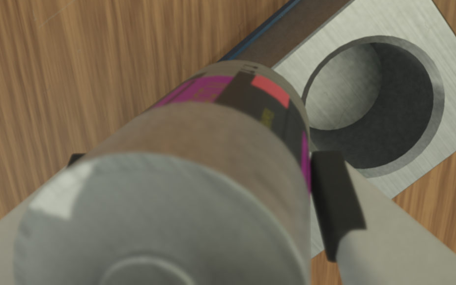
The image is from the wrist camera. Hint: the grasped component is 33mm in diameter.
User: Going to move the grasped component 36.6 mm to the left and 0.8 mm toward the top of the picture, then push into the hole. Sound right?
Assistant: No. That move goes the wrong way. Swing the grasped component's rear end 12.9° to the right, pivoting on its tip. Move the grasped component 36.6 mm to the right and 0.8 mm toward the top of the picture. Then push it straight in.

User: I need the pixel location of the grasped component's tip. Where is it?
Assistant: [237, 130]

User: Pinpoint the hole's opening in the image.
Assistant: [372, 110]

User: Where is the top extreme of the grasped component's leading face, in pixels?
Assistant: [238, 59]

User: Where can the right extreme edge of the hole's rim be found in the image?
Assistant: [436, 109]

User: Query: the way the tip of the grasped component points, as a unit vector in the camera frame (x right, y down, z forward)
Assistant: [0.17, -0.31, 0.93]

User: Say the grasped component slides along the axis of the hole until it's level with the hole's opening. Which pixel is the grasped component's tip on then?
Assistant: [233, 115]

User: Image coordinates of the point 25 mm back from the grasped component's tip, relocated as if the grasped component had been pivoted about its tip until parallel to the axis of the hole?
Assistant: [248, 172]
